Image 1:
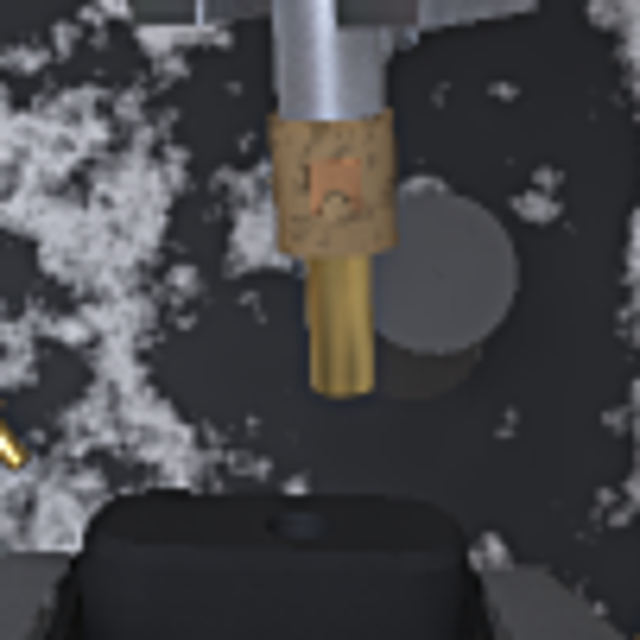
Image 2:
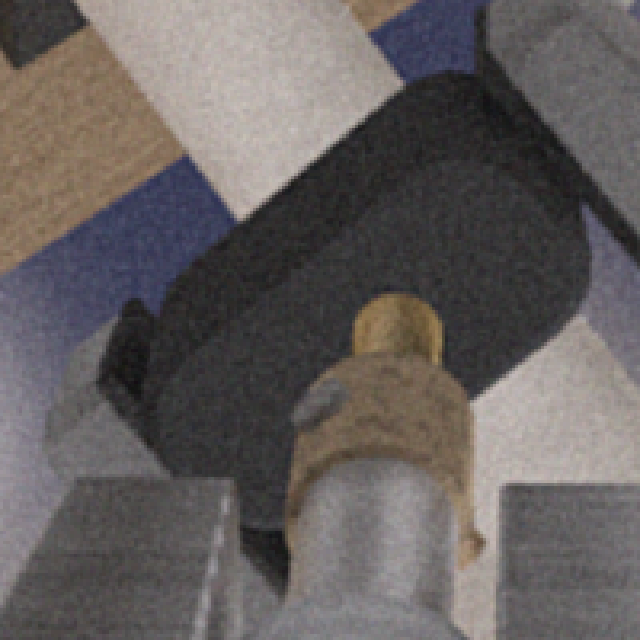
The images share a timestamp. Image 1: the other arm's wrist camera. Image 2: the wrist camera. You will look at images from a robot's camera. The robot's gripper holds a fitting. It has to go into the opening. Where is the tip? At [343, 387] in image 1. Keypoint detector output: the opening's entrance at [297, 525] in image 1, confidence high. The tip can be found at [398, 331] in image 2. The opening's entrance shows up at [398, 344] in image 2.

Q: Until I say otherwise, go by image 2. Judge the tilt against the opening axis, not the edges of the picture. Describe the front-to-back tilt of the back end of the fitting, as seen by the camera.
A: Leaning away from the camera
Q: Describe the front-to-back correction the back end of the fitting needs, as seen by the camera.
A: Leaning toward the camera
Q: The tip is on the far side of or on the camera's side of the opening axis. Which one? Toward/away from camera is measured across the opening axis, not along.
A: camera's side
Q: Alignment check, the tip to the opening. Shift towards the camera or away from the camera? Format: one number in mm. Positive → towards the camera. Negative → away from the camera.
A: -5.6
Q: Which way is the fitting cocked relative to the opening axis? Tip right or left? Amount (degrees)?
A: right, 3°
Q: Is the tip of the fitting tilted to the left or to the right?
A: The tip is tilted to the right.
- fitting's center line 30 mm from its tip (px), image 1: [327, 33]
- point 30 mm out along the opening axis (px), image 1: [310, 179]
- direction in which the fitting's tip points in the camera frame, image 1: [0.06, 0.94, 0.33]
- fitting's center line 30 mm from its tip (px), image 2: [371, 588]
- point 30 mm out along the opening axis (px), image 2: [400, 546]
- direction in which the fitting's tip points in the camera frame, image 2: [0.02, -0.51, 0.86]
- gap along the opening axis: 11.4 mm
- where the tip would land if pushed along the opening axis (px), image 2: [397, 266]
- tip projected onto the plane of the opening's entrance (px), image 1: [338, 510]
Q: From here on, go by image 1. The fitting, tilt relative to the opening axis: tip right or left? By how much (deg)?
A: right, 5°
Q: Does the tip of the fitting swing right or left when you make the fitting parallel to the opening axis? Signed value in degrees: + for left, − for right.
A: 5
